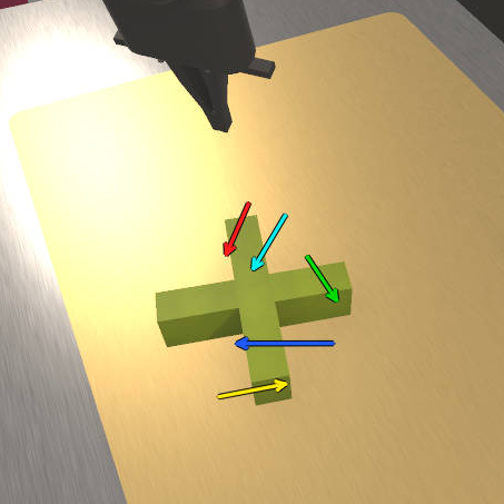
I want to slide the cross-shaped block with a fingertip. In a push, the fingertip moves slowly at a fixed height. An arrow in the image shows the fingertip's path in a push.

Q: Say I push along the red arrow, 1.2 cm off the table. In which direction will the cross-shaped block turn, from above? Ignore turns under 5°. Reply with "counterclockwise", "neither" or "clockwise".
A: counterclockwise

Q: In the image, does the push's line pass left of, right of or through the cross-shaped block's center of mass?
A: Left of it

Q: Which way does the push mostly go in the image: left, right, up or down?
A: down

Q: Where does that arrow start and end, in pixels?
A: From (248, 203) to (226, 253)
